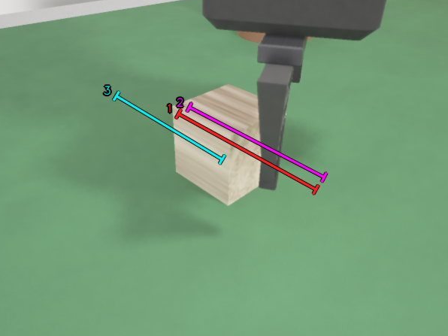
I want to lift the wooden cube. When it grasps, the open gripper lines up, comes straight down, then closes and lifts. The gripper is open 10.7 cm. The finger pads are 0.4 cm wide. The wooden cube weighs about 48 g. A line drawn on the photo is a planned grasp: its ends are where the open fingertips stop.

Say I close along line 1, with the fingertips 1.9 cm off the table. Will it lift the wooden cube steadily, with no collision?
Yes.
